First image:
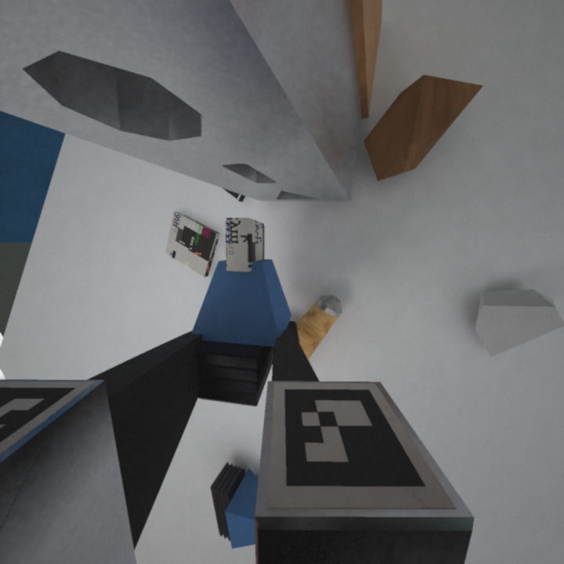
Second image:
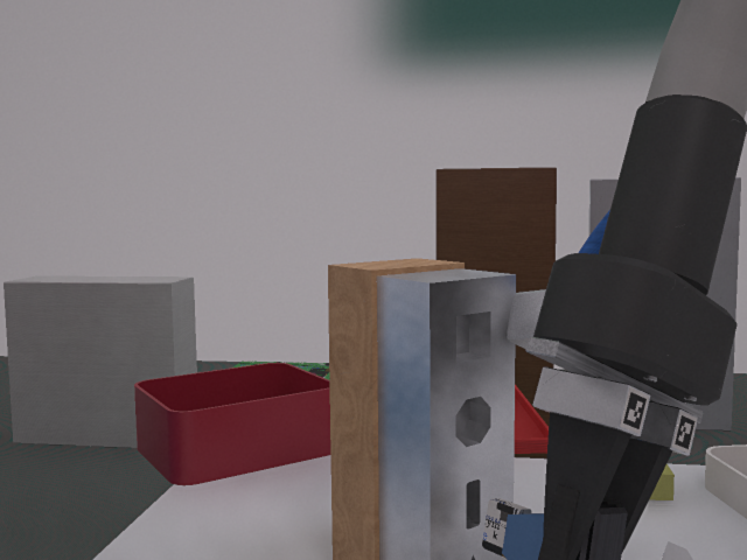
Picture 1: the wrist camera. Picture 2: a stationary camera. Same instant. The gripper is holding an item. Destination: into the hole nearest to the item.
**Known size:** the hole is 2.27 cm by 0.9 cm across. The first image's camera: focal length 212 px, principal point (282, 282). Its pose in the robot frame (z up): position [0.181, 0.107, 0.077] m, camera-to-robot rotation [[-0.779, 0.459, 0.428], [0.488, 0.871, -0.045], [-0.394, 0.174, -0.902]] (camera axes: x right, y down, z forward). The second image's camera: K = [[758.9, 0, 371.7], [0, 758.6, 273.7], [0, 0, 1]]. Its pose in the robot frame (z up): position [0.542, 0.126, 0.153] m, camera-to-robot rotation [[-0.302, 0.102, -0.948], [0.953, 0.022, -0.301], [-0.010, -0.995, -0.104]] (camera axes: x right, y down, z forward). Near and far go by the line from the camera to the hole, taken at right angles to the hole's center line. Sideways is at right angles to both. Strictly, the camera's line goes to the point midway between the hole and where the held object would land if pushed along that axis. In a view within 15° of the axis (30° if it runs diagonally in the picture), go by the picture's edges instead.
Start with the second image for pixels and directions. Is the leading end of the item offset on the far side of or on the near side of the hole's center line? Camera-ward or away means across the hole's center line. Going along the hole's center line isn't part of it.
near side

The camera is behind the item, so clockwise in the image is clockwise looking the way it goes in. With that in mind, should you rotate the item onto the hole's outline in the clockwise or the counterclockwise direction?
Rotate it in the counterclockwise direction.

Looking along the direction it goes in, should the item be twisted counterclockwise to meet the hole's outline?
Yes.

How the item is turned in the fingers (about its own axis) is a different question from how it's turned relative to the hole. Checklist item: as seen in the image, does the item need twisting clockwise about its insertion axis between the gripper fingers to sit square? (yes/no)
Yes

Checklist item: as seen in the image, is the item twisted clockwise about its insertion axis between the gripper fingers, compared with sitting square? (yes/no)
No

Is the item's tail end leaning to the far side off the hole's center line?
yes

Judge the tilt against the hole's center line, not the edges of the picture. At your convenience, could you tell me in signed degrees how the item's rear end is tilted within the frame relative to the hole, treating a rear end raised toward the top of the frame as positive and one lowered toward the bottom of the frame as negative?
+3°

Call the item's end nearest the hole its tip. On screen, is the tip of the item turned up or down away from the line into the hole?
down
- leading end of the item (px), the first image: (247, 221)
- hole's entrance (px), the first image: (252, 175)
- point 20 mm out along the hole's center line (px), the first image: (250, 235)
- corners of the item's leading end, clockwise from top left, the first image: (224, 217), (248, 217), (264, 224), (245, 223)
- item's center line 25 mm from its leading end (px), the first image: (247, 286)
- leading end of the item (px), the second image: (491, 522)
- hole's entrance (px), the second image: (473, 504)
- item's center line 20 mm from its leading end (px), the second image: (526, 537)
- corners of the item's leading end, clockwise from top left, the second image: (488, 499), (500, 499), (493, 546), (481, 547)
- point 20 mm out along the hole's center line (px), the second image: (504, 518)
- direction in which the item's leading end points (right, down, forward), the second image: [-0.64, -0.05, 0.77]
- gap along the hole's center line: 15.0 mm
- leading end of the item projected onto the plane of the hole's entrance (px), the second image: (468, 511)
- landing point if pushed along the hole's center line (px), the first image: (248, 177)
